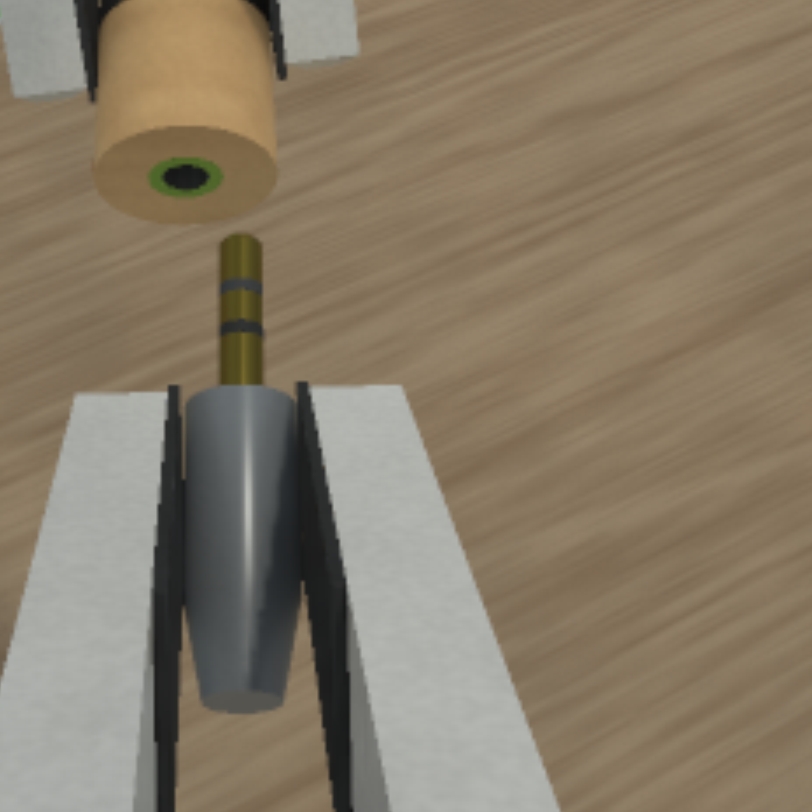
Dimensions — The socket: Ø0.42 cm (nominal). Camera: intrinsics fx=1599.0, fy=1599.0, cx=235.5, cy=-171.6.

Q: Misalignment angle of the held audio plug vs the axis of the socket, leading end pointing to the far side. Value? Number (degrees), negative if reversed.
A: -1

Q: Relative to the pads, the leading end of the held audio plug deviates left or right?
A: right

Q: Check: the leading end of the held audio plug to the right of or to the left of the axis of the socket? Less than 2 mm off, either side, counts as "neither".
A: right

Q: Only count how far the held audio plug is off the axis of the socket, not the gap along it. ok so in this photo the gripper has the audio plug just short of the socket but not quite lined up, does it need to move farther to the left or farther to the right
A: farther to the left

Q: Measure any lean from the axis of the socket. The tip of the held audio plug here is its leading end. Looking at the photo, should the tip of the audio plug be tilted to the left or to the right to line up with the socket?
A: To the left.

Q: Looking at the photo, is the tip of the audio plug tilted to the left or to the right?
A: To the right.

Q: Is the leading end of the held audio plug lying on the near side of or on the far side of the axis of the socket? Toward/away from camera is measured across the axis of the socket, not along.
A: near side

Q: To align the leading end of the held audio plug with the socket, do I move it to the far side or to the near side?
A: far side
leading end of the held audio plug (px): [240, 240]
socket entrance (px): [185, 177]
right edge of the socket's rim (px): [209, 176]
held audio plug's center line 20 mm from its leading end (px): [241, 489]
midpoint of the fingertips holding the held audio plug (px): [240, 471]
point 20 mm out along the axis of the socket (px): [187, 397]
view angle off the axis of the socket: 58 degrees
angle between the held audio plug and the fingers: 49 degrees
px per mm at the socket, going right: 11.4
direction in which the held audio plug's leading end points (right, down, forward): [0.00, -0.73, 0.68]
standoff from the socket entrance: 9 mm
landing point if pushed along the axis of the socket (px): [237, 142]
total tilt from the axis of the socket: 2 degrees
